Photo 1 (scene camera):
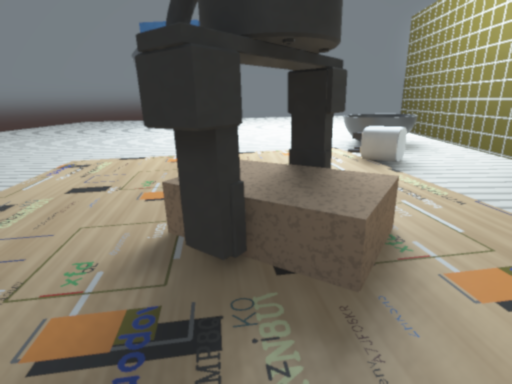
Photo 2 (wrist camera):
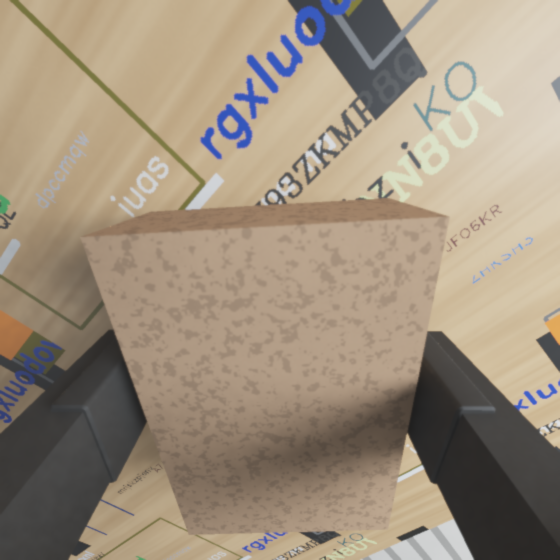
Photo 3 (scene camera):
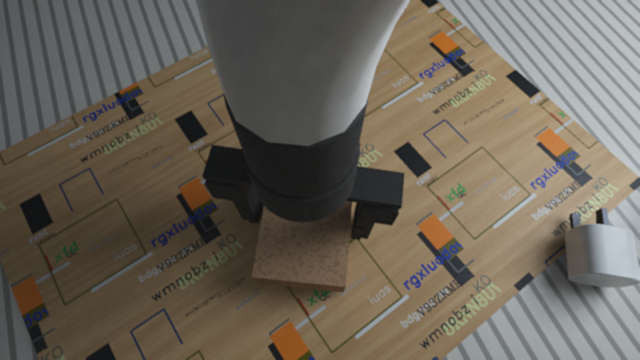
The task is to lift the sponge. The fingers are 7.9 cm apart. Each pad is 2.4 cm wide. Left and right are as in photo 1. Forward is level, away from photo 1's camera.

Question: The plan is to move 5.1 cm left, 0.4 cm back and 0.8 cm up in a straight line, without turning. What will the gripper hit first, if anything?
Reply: The sponge
